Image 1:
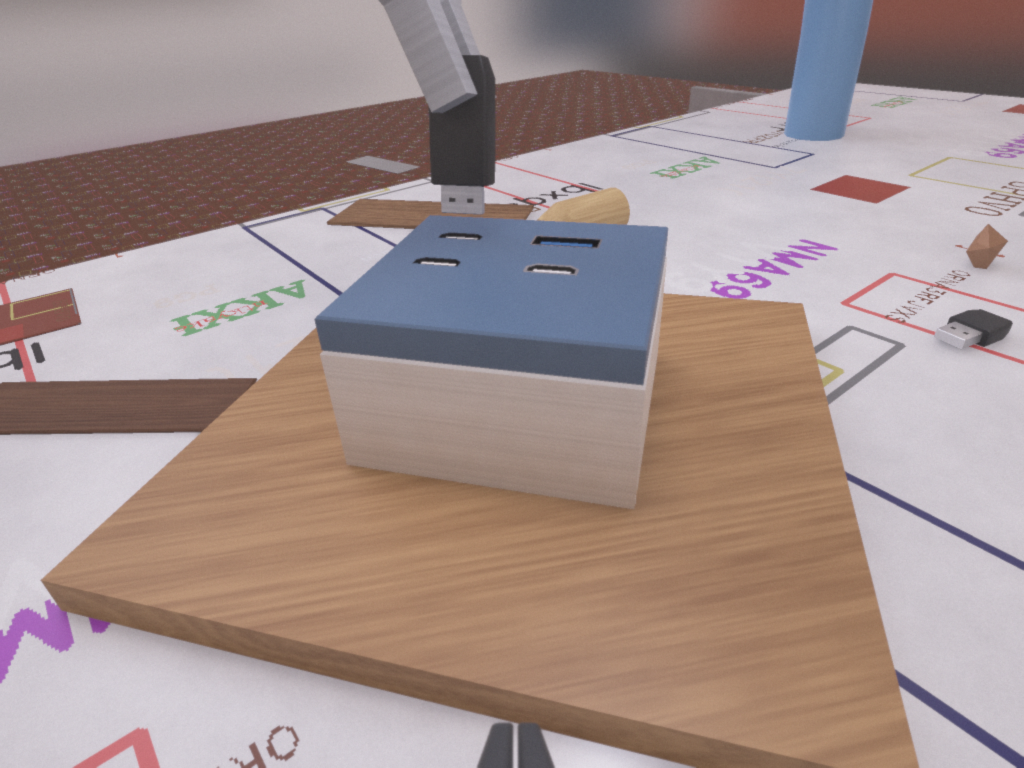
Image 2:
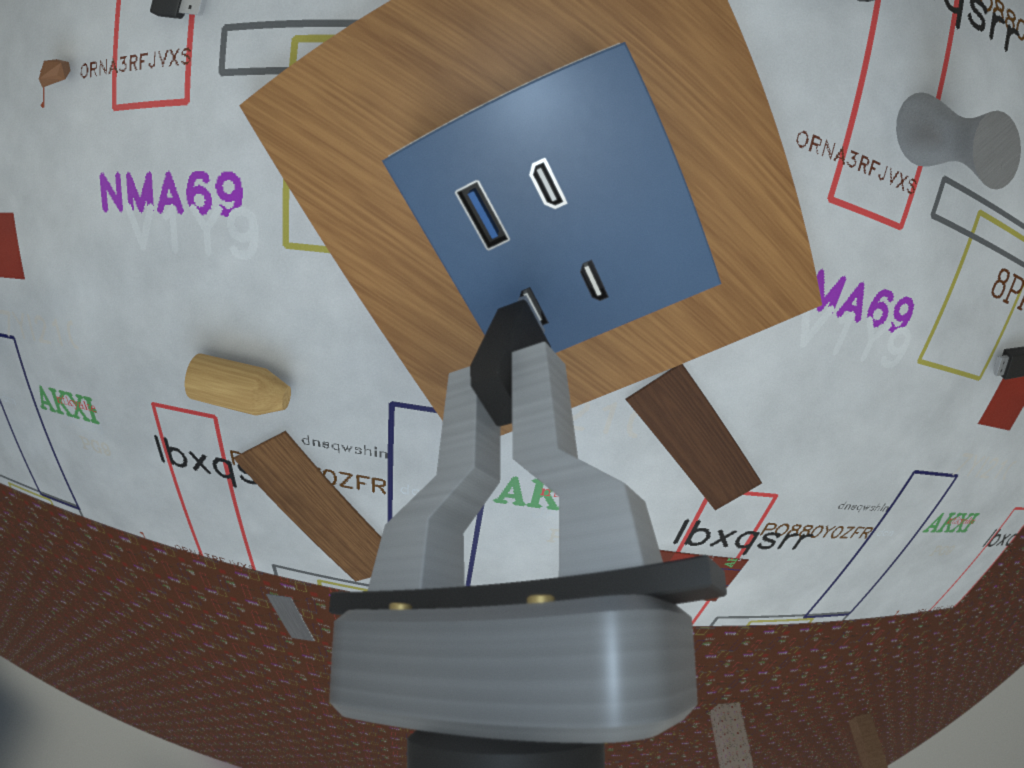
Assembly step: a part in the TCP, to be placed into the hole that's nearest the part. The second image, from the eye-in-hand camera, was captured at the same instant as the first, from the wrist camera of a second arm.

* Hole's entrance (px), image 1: (461, 236)
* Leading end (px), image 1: (463, 212)
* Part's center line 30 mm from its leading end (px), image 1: (462, 114)
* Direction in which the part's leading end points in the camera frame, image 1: [-0.01, 0.92, 0.38]
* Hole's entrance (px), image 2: (532, 308)
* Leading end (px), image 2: (529, 314)
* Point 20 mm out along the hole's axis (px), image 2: (533, 334)
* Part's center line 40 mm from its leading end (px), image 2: (502, 387)
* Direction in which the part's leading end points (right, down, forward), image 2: [0.21, -0.59, 0.78]
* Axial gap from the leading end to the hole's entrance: 7.9 mm
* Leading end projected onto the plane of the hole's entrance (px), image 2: (529, 305)
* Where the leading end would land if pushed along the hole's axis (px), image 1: (465, 235)

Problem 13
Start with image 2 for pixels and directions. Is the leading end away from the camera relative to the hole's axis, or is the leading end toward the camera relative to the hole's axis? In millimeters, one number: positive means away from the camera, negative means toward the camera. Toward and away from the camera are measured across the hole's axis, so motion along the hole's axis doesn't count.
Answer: -1.2

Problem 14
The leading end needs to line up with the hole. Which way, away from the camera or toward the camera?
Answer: Away

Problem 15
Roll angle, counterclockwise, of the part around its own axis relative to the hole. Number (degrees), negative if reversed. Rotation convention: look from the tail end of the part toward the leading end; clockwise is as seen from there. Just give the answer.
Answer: 0

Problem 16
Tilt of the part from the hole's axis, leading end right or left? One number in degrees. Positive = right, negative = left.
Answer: 10

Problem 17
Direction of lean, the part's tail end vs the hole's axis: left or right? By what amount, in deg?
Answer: Left, 10°

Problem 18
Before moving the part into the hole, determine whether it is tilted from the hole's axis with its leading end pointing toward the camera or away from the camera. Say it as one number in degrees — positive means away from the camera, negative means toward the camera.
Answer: -5

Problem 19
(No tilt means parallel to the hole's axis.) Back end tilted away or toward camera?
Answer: away
